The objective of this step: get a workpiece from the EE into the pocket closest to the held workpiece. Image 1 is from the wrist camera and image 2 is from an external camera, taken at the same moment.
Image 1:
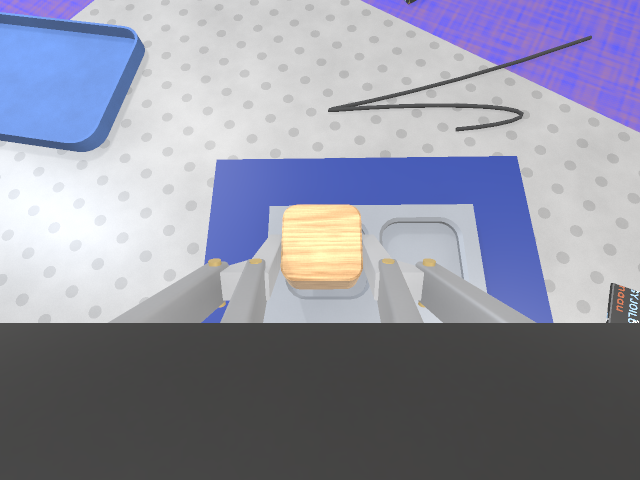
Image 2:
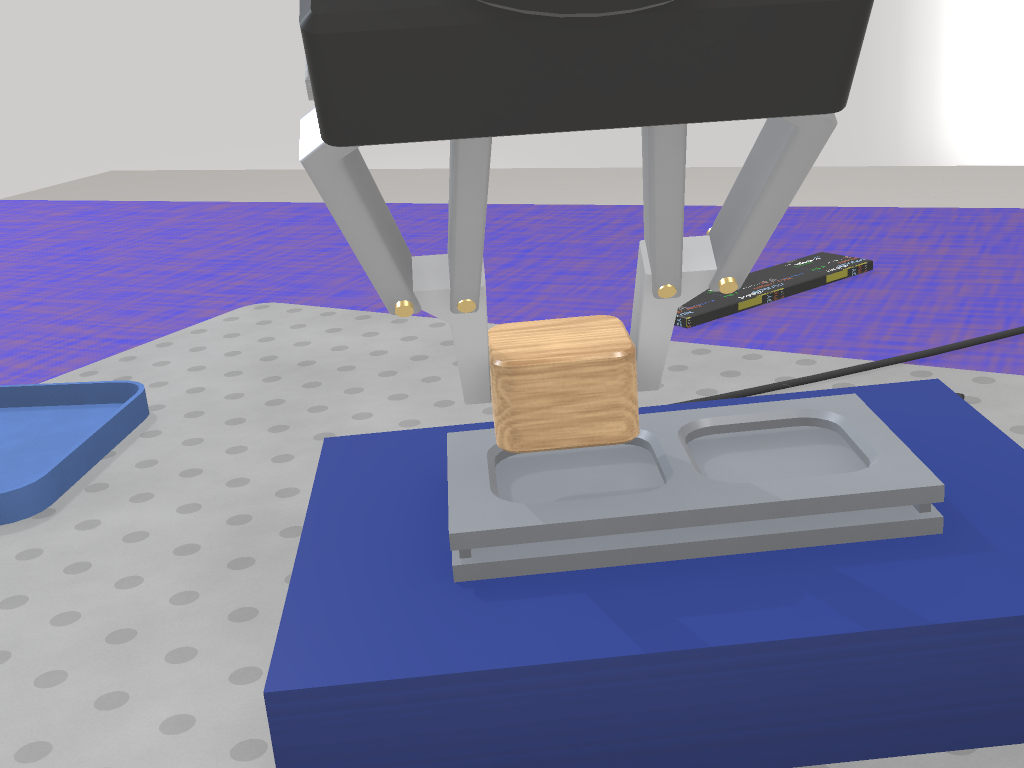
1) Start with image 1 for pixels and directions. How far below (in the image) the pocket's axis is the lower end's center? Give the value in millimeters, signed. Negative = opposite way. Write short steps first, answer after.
Lower end at (322, 254), pocket at (328, 257)
Gap along the axis ≈ 12.6 mm
Pushed straight in, it lands at (322, 260)
Its miss has a component of 3.5 px down in the image
Scale that way ≈ 1.63 px/mm
Offset = 3.5 / 1.63 = 2.1 mm
So: 2.1
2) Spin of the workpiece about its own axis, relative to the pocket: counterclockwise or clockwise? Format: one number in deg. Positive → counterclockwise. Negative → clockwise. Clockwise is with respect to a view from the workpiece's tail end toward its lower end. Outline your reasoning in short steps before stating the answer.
Across its lower end, its midline runs from (289, 255) to (355, 254)
Matched to the pocket, that would run from (289, 255) to (355, 254)
So it's rolled about 0°
So: 0
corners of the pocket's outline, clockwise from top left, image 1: (290, 221), (365, 220), (368, 295), (288, 296)
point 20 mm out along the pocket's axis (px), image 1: (327, 247)
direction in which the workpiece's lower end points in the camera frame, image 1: [0.02, 0.30, 0.95]
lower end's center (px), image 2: (563, 424)
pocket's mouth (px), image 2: (577, 462)
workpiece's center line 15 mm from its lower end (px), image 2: (560, 373)
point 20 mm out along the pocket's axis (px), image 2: (572, 396)
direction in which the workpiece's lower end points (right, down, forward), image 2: [0.08, 0.94, 0.32]
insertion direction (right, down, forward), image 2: [0.08, 0.94, 0.32]
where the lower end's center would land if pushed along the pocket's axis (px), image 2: (567, 466)
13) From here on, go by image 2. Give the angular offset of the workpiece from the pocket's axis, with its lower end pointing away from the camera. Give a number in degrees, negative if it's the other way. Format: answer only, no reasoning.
0
